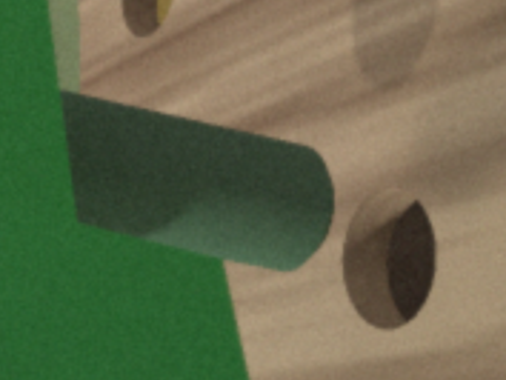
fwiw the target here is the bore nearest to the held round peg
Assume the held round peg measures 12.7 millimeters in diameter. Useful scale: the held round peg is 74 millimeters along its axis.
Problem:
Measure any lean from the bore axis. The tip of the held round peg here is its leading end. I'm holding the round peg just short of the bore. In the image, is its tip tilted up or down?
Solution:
Down
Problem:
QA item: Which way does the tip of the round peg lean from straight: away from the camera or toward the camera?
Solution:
The tip leans 3° toward the camera.
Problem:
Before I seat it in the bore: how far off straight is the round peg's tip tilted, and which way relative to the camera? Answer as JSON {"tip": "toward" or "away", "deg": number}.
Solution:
{"tip": "toward", "deg": 3}
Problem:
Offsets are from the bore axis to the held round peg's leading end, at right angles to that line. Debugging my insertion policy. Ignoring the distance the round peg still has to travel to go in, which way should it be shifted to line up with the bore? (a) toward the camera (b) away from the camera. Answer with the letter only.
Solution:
a
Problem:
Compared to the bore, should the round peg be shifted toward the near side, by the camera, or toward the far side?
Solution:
Toward the near side, 1.2 mm.
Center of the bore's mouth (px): (387, 258)
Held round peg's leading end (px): (305, 210)
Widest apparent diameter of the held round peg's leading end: 98 px
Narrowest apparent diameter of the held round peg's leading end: 55 px
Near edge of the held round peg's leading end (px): (333, 213)
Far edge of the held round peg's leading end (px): (278, 208)
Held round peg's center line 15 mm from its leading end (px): (171, 182)
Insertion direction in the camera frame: [0.93, 0.14, 0.34]
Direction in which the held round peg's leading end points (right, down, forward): [0.94, 0.22, 0.28]
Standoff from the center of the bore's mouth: 9.4 mm
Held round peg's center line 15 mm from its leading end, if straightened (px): (174, 195)
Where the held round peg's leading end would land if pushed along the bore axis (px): (382, 220)
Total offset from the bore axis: 3.9 mm
